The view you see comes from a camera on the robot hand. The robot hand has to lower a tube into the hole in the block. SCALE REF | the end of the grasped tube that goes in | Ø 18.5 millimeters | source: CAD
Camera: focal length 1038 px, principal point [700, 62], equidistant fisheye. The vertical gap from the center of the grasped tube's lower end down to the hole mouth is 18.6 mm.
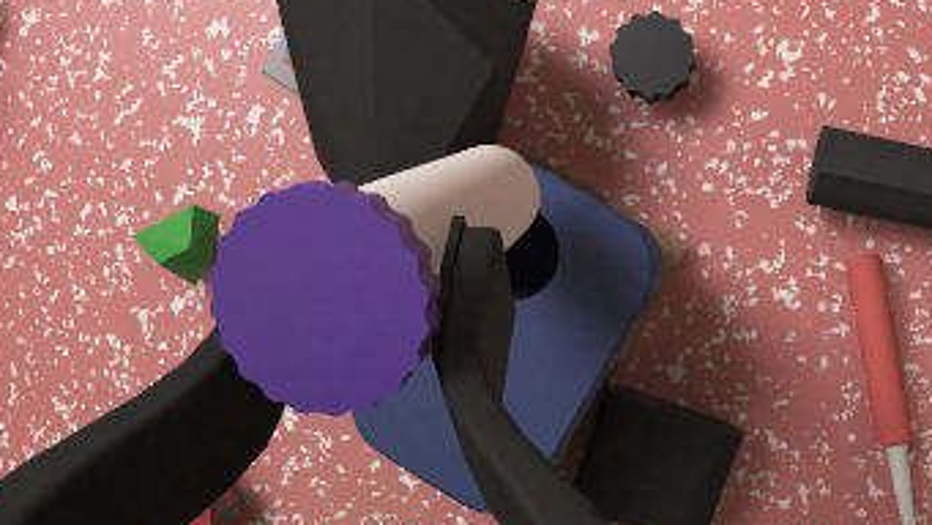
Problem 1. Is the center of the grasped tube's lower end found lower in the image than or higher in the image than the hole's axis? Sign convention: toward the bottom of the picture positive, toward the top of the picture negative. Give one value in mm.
-10.8
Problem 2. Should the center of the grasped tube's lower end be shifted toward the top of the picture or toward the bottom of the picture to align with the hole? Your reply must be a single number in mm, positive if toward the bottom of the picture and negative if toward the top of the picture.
10.8
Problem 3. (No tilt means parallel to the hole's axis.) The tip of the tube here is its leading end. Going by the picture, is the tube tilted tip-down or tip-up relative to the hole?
tip-up
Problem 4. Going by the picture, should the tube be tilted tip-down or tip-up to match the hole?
tip-down
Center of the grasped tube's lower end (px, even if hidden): [491, 194]
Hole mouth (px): [511, 252]
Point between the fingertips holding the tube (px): [389, 256]
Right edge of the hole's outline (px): [559, 253]
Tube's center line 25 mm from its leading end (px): [463, 211]
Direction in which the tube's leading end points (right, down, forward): [-0.02, 0.01, 1.00]
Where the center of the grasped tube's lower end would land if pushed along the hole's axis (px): [509, 199]
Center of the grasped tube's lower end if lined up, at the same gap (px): [492, 252]
